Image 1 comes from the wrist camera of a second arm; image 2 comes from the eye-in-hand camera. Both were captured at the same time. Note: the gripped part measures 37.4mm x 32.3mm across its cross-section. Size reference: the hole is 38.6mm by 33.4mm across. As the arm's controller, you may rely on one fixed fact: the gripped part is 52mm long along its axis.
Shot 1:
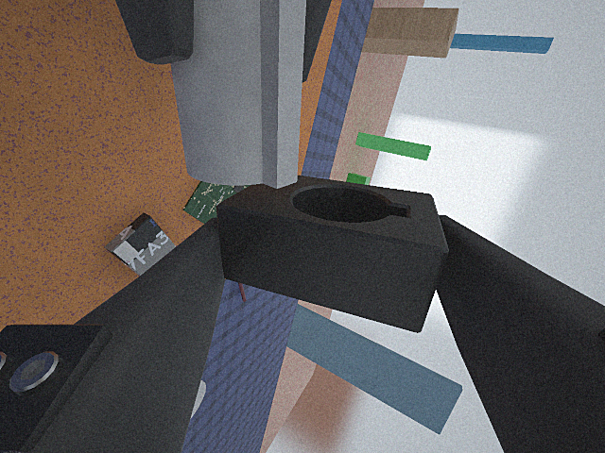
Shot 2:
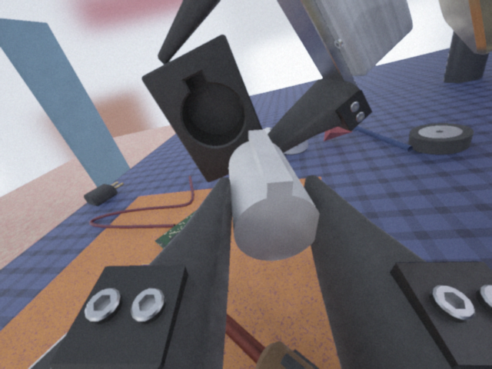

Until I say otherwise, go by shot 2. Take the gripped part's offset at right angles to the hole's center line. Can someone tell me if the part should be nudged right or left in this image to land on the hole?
It should be nudged left.
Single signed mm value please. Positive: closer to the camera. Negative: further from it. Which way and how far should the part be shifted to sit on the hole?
27.1
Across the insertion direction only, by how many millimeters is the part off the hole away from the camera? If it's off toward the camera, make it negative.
+27.1 mm
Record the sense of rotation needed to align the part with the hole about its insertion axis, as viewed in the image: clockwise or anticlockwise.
anticlockwise
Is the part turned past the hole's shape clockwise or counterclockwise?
clockwise
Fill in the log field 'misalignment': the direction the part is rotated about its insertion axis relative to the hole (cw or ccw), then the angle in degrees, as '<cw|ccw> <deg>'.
cw 21
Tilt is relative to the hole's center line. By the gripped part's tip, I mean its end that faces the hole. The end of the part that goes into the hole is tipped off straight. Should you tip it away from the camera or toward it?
toward
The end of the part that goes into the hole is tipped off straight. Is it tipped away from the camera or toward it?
away
